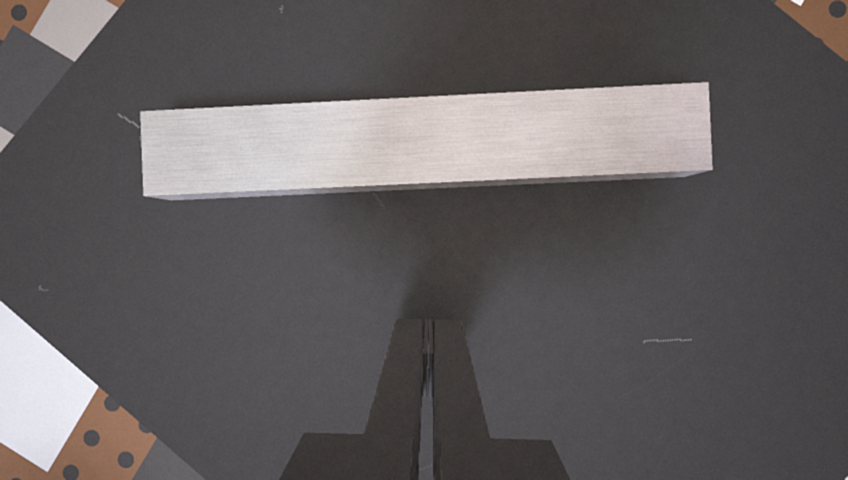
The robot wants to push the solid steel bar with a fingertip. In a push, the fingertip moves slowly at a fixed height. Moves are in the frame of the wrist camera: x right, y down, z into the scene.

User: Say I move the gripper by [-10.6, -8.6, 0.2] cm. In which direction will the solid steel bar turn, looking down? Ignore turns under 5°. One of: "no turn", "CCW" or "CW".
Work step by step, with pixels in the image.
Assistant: The push goes from [428, 337] to [166, 123].
In the image, it goes mostly left.
The center of mass is at [421, 145].
The push's line passes below the center of mass.
Pushing left, below the center of mass, turns it clockwise.
Answer: CW

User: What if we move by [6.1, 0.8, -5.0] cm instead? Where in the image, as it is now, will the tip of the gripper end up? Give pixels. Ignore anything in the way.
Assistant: [679, 432]
